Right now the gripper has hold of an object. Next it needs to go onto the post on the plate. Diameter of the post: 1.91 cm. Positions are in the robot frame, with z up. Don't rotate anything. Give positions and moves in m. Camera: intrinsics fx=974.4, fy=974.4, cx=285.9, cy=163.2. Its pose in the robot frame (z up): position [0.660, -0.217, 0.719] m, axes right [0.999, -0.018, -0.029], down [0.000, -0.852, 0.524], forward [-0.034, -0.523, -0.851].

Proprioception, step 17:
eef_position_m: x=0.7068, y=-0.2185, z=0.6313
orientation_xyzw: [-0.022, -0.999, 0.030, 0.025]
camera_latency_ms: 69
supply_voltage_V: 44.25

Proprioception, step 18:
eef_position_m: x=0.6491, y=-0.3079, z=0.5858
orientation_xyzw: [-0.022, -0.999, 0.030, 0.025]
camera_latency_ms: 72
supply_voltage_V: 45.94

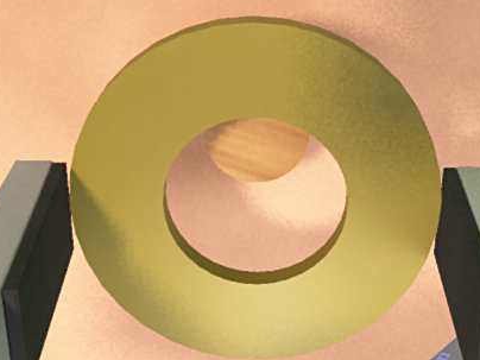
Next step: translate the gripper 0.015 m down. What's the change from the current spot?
x=0.0000, y=0.0000, z=-0.0150
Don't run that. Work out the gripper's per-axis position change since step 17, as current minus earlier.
x=-0.0577, y=-0.0894, z=-0.0455
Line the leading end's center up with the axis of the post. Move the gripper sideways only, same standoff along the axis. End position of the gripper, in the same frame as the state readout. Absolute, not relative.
x=0.6492, y=-0.3041, z=0.5852
